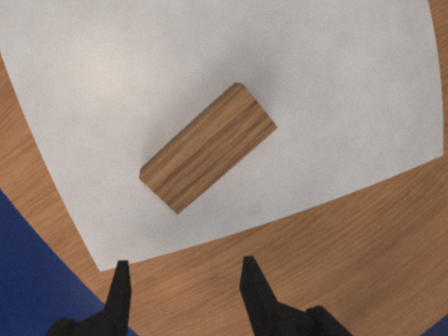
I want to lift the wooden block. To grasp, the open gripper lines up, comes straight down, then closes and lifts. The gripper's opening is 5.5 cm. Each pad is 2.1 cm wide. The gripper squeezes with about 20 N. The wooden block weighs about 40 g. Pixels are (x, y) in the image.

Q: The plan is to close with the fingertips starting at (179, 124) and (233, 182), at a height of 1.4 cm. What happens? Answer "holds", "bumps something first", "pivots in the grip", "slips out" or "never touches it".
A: holds
